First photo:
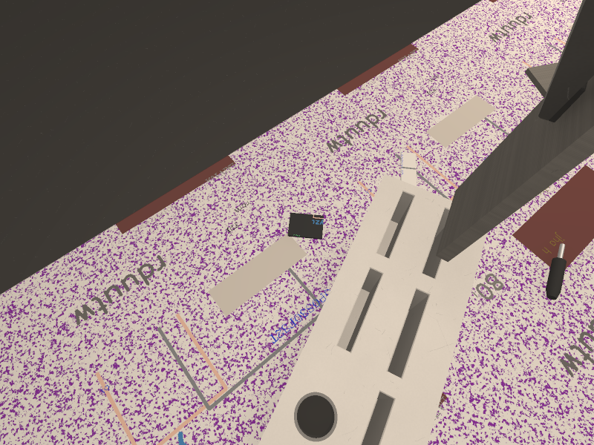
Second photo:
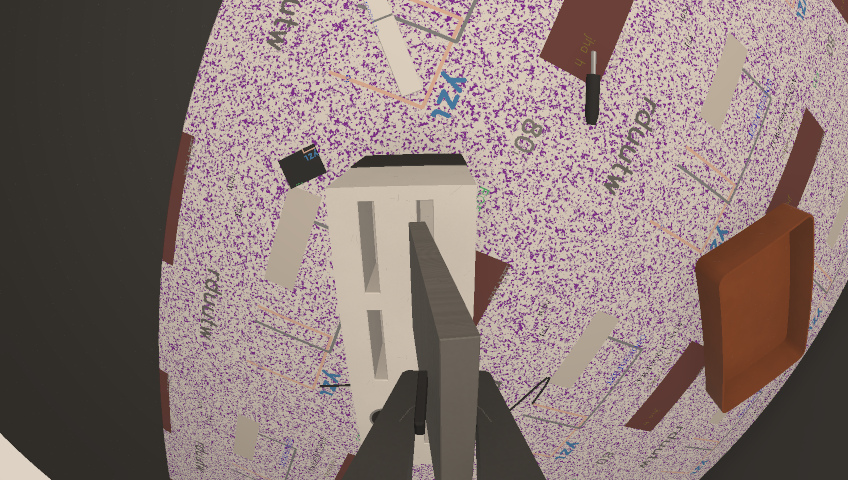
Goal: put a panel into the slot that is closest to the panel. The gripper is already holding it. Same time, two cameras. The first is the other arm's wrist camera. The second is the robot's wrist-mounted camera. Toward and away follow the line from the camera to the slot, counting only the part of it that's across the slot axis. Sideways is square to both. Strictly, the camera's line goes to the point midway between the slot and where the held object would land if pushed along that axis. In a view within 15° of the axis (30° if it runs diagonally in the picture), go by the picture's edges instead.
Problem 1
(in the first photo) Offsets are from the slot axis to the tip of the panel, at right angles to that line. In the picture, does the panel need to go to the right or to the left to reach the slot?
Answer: It needs to go to the right.
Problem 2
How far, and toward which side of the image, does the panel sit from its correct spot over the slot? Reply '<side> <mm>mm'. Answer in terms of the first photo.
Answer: left 1mm
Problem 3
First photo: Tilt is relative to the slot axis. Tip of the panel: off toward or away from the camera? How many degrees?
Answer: Toward, 8°
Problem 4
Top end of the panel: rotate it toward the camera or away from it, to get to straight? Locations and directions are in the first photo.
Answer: Toward
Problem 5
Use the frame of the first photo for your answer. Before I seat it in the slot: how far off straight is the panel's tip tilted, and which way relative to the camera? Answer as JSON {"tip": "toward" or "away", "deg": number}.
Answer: {"tip": "toward", "deg": 8}
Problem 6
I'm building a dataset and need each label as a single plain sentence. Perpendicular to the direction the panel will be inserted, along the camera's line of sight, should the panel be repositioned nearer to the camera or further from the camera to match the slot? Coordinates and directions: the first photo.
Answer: It should be repositioned further from the camera.
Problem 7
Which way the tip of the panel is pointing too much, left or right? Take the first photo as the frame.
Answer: It points too much to the left.
